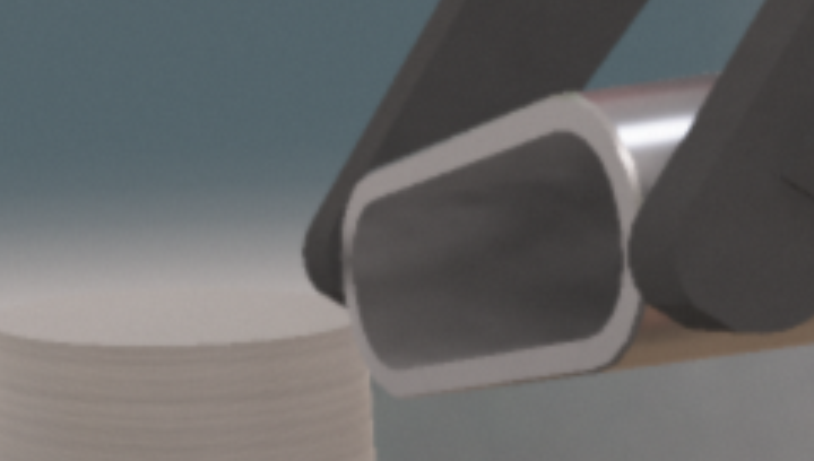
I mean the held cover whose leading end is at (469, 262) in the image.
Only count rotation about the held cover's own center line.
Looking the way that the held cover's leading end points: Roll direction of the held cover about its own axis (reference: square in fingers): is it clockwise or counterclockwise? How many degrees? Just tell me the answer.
7 deg clockwise

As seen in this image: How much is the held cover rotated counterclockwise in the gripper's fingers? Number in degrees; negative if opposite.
+7

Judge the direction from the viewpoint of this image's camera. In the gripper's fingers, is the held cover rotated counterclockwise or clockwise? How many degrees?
7 deg counterclockwise

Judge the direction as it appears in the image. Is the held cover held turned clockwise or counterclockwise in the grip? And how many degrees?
7 deg counterclockwise
